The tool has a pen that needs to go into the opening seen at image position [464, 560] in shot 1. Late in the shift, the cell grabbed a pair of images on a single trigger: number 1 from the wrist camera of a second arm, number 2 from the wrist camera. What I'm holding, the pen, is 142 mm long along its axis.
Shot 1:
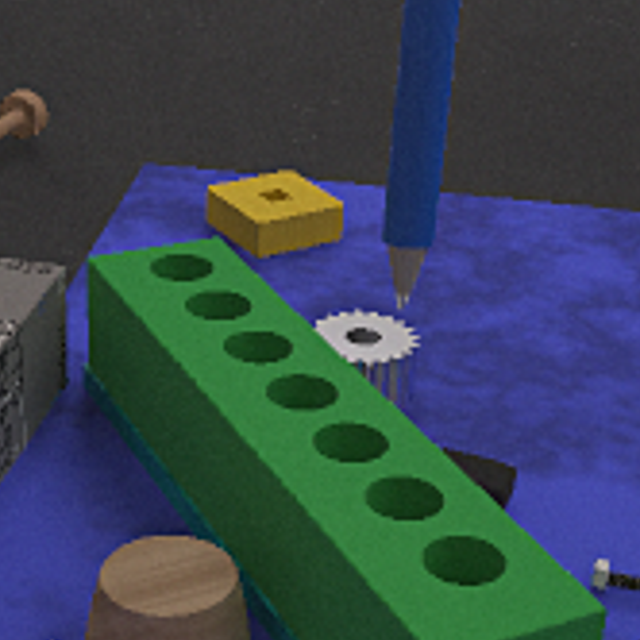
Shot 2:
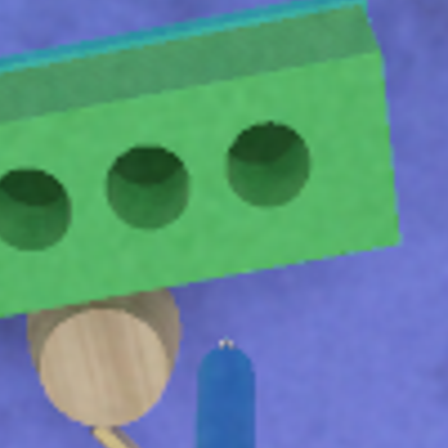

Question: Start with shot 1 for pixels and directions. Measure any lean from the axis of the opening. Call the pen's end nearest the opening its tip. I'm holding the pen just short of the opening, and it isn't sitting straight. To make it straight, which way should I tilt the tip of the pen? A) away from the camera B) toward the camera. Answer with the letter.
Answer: A
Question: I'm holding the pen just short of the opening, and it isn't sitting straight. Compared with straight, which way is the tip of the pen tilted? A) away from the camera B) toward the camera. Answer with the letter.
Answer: B
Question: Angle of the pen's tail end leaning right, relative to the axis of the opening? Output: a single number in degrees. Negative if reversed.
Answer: 1
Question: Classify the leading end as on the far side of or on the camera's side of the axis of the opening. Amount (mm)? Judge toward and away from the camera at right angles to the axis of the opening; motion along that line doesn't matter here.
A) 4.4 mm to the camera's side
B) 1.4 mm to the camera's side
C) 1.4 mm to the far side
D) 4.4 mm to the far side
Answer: D
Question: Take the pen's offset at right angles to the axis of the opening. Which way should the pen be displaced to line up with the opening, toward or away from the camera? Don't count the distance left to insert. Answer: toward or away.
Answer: toward
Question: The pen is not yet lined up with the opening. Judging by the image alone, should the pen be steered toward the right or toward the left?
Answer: Toward the right
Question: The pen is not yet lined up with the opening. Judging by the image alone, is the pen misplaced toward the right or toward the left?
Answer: Toward the left
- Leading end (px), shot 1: (401, 310)
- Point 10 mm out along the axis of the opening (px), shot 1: (469, 512)
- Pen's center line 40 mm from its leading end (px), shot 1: (425, 70)
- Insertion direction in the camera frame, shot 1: [-0.07, 0.88, 0.46]
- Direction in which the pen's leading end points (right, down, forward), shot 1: [-0.09, 0.92, 0.39]
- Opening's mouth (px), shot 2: (268, 165)
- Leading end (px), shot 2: (226, 341)
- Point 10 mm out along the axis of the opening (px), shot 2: (272, 186)
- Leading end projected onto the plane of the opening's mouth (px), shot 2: (211, 232)
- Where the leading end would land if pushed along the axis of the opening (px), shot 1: (382, 537)
